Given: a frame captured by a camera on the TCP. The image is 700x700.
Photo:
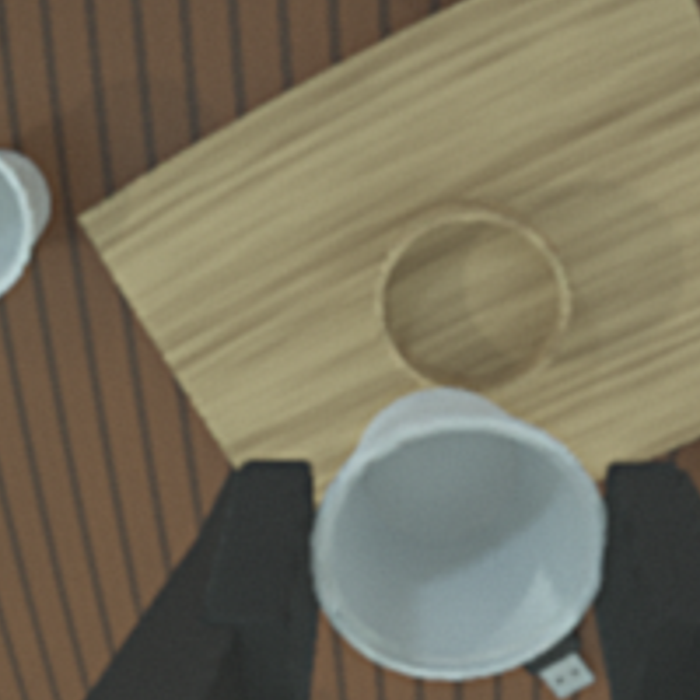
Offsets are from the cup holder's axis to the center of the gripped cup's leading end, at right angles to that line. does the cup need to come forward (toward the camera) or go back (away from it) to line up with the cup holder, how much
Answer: forward, 6.6 mm
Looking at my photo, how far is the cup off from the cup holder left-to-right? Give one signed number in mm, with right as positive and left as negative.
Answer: -5.2 mm
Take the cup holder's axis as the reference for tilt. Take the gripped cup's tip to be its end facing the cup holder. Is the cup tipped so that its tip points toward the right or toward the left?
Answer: Its tip points toward the left.
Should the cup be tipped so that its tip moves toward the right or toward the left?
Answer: Its tip should move toward the right.
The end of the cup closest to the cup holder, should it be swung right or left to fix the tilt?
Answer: It should be swung right.
